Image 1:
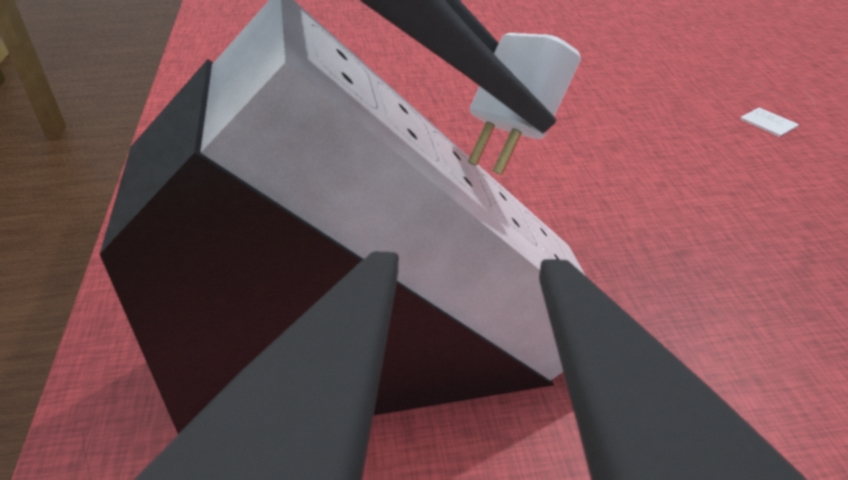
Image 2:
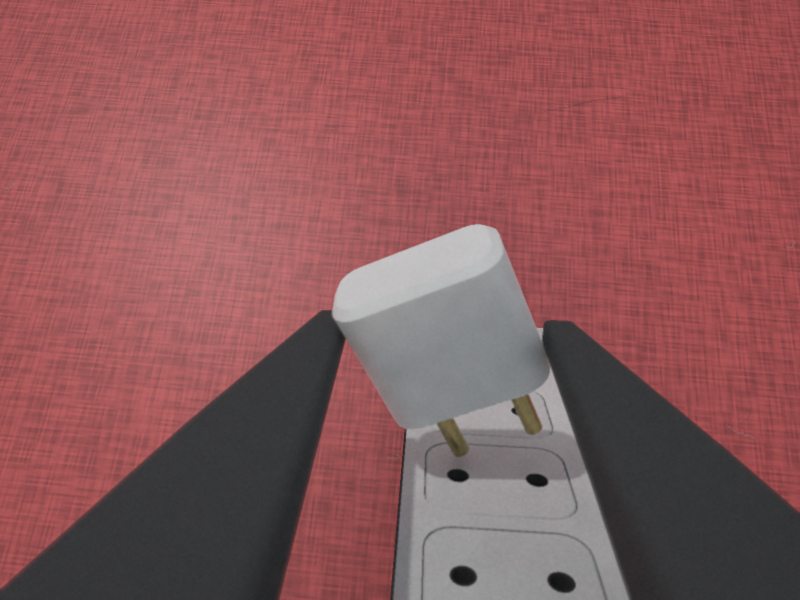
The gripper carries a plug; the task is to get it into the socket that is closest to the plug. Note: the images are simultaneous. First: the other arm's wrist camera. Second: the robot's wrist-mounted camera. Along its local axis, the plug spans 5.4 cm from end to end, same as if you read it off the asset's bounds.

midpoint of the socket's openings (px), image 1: (462, 168)
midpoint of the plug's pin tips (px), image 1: (484, 168)
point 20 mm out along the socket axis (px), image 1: (500, 135)
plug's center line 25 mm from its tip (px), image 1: (510, 111)
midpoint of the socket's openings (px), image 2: (497, 477)
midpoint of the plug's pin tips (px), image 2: (497, 440)
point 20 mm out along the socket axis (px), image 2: (504, 405)
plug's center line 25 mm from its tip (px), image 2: (461, 368)
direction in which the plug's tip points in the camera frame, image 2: [0.40, 0.77, 0.50]
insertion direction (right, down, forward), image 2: [-0.03, 0.93, 0.35]
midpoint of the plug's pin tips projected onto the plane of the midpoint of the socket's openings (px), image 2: (495, 460)
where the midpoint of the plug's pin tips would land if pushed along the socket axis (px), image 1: (473, 178)
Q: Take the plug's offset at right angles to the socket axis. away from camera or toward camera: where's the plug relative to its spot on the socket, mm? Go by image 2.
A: away from camera, 7.1 mm
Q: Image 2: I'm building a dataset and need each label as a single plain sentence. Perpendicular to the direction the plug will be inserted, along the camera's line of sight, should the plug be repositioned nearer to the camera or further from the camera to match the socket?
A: It should be repositioned nearer to the camera.
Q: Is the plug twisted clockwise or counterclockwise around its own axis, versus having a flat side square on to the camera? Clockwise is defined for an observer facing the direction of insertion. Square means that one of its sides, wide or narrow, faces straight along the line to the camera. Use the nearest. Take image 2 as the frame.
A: clockwise
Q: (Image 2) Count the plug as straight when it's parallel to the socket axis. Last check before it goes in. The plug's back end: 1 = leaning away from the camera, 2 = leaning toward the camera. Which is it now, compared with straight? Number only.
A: 2
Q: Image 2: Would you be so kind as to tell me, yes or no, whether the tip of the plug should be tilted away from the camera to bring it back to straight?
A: No
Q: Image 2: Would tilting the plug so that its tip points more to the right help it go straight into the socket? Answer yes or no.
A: no
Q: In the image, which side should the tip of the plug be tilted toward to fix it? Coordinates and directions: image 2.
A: Left
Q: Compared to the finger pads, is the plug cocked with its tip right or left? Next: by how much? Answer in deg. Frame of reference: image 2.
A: right, 25°
